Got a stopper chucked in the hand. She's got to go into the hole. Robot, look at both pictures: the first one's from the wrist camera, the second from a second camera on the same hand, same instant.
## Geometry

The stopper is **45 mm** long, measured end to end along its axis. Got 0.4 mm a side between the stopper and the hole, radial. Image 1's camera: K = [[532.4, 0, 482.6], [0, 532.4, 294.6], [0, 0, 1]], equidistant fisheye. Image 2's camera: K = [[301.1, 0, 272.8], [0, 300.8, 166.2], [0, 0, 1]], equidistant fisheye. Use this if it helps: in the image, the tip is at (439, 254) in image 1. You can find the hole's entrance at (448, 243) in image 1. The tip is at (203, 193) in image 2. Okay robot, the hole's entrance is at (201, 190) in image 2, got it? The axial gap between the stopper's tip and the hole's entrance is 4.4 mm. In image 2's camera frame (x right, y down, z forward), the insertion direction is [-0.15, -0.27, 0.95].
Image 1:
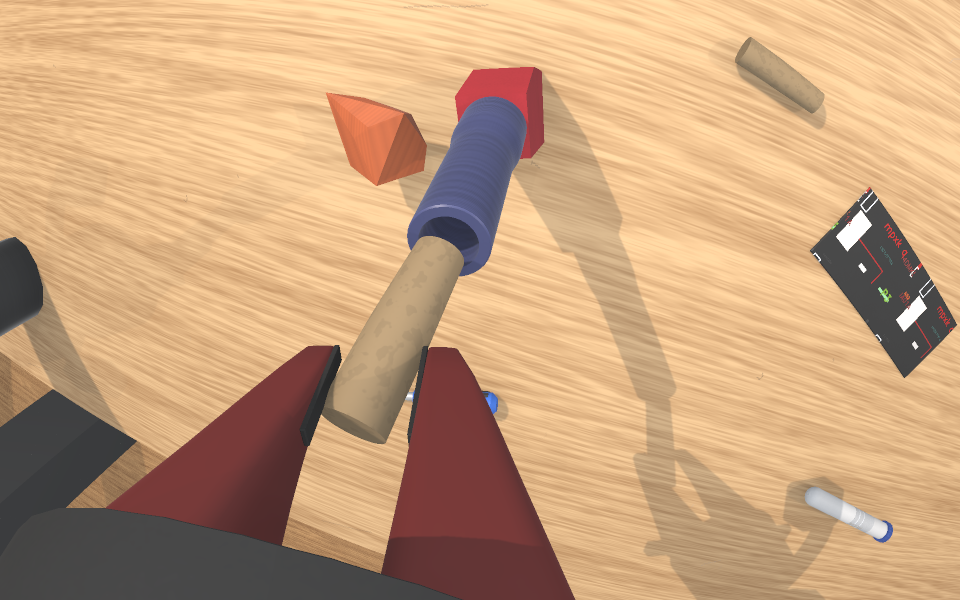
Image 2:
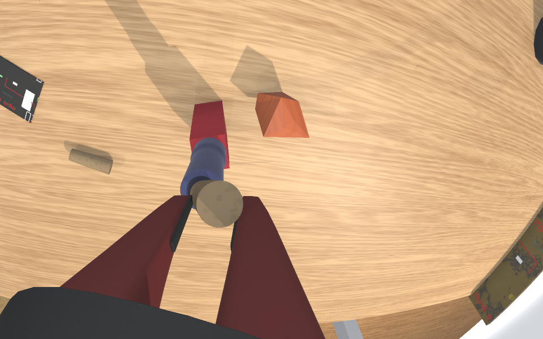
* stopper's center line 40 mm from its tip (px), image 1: (362, 403)
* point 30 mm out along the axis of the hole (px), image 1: (416, 327)
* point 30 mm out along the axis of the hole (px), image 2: (196, 218)
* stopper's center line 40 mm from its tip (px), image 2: (217, 202)
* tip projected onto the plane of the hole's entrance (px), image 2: (203, 190)
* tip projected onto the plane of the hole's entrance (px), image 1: (444, 243)
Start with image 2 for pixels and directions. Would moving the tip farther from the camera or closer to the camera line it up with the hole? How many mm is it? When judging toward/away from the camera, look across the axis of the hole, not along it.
farther, 0.5 mm
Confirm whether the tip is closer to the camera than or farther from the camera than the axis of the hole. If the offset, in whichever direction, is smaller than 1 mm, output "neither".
neither
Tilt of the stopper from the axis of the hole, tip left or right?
left
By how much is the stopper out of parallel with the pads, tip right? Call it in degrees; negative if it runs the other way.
-20
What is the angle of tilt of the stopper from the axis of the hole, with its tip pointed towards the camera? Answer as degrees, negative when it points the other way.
-19
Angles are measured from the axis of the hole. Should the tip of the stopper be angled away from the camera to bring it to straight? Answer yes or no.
no
